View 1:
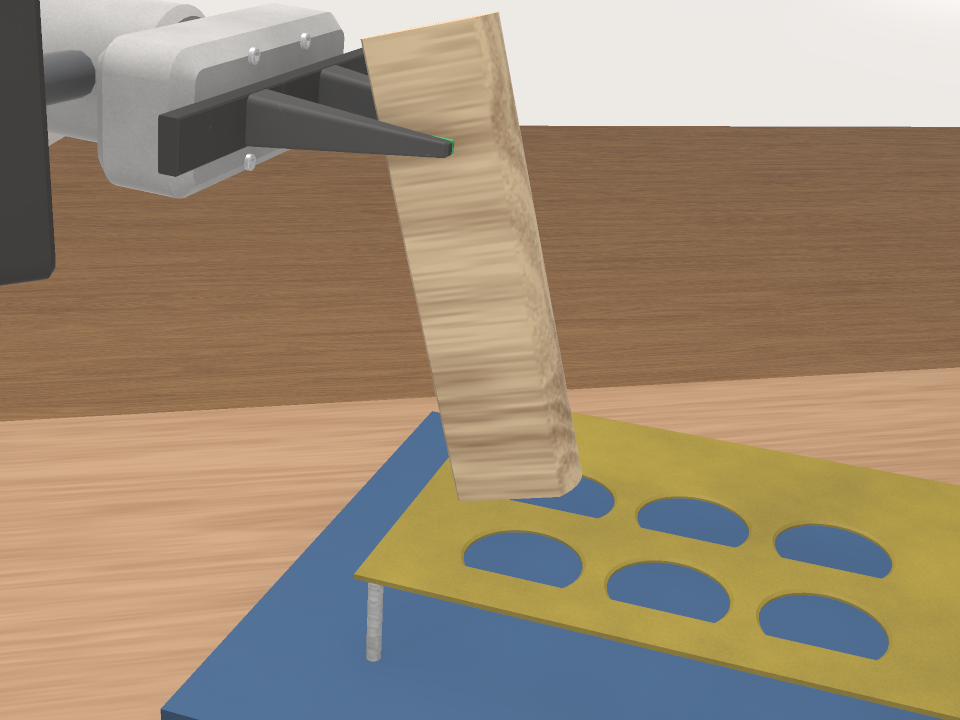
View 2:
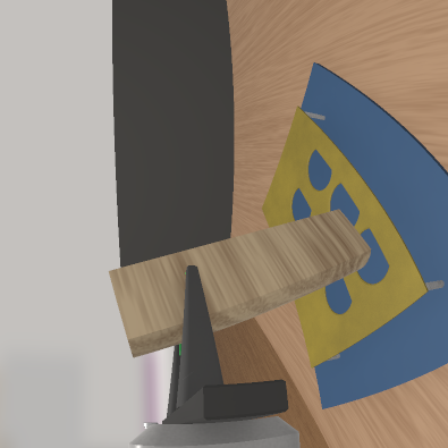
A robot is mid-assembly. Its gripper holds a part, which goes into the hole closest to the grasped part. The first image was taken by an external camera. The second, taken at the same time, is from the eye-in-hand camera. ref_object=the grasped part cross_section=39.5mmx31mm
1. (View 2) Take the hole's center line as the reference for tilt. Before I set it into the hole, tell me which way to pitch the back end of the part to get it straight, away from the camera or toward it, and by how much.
Away from the camera by 8°

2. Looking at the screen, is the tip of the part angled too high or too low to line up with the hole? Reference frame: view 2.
Too high

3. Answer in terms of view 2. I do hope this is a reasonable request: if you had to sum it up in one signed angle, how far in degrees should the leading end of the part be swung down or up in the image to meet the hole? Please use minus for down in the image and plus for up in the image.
-13°

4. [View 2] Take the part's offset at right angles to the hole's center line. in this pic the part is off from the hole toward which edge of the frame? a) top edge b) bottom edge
a

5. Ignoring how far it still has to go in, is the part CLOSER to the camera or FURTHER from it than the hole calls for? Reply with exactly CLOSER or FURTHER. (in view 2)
CLOSER

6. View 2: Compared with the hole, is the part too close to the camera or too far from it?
Too close

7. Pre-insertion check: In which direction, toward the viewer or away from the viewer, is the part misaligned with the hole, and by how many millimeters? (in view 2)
Toward the viewer, 12.8 mm
